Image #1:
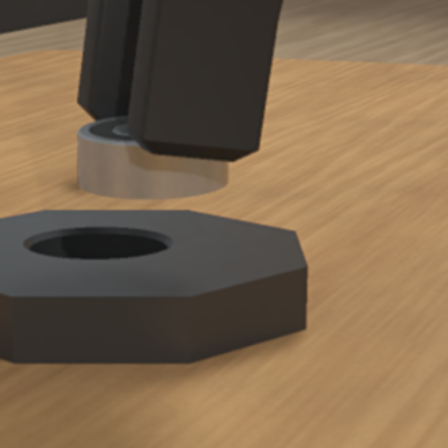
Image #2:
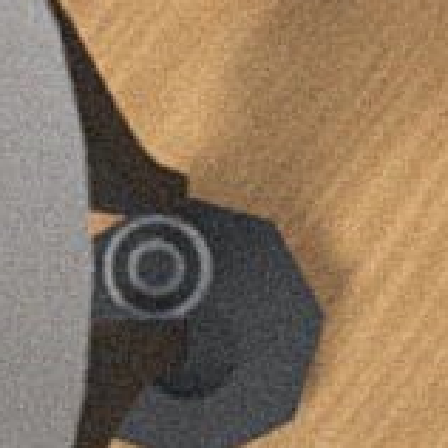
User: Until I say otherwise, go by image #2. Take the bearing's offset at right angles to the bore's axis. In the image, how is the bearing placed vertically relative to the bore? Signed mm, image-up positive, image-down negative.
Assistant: +17.4 mm
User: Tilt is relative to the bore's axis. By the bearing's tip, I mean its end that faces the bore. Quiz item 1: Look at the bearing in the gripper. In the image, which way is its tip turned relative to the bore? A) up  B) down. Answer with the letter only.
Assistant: B
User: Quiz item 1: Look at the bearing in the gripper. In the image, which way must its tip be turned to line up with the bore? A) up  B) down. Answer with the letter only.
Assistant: A
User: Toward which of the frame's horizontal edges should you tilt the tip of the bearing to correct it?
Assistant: Toward the top edge
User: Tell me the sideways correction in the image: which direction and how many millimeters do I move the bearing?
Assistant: Right, 3.6 mm
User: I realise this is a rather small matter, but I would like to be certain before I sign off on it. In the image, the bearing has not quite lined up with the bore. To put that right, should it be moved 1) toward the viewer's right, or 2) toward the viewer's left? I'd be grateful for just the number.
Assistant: 1
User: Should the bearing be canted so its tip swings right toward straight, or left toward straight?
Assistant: Right
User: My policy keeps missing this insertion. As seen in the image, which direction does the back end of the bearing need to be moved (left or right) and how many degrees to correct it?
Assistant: Left, 2 degrees
